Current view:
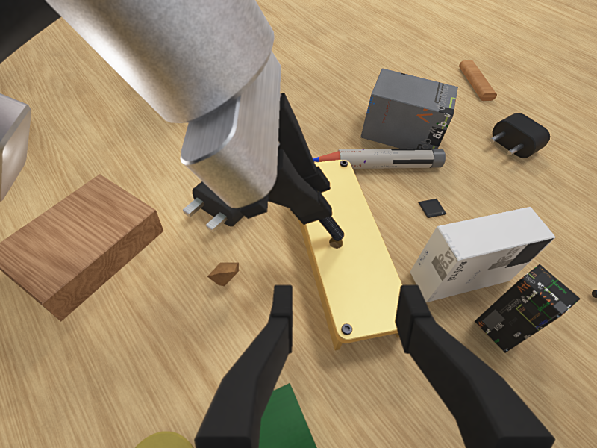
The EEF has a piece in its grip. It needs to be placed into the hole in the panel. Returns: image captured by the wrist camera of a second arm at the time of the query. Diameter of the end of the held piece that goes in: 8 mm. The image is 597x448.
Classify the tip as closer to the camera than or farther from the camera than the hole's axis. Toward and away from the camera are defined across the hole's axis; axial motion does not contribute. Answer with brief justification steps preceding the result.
Tip at [339, 236], hole at [336, 242]
Gap along the axis ≈ 3.3 mm
Pushed straight in, it lands at [338, 239]
Its miss has a component of 4.0 px farther from the camera
Scale that way ≈ 1.27 px/mm
Offset = 4.0 / 1.27 = 3.1 mm
Final answer: farther
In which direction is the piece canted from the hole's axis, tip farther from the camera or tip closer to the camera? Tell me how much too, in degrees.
farther, 9 deg
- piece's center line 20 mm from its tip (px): [325, 219]
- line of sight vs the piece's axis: 40 deg
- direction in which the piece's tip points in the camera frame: [0.47, 0.53, 0.70]
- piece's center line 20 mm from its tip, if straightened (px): [344, 216]
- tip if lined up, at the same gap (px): [336, 239]
